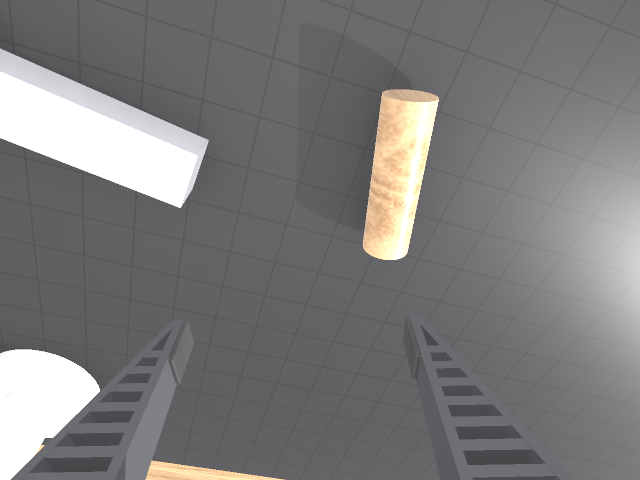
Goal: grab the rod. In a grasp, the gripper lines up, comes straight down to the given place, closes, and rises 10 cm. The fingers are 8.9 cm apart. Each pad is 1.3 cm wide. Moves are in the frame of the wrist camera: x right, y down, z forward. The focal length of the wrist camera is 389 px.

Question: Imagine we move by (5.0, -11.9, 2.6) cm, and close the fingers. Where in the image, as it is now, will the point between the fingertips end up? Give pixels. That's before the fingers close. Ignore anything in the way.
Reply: (404, 71)

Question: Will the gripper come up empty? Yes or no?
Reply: Yes
